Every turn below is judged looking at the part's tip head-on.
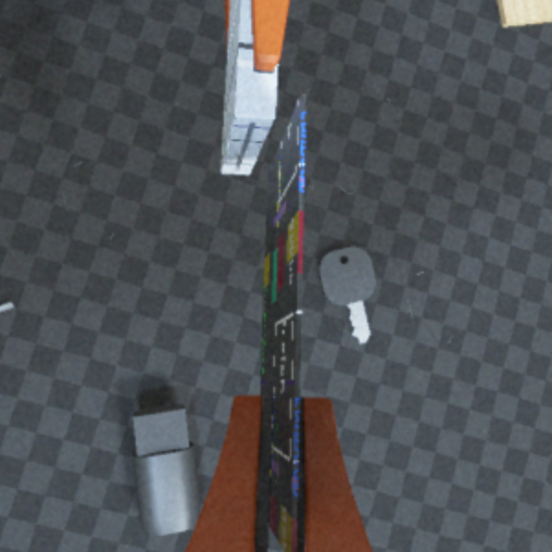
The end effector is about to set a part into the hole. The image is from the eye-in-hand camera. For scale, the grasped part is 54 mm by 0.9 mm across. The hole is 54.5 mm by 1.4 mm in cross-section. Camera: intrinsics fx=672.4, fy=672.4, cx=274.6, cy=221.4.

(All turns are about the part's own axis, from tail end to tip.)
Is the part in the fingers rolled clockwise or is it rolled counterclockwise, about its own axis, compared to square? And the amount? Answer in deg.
8° counterclockwise
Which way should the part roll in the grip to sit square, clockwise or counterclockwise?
Clockwise
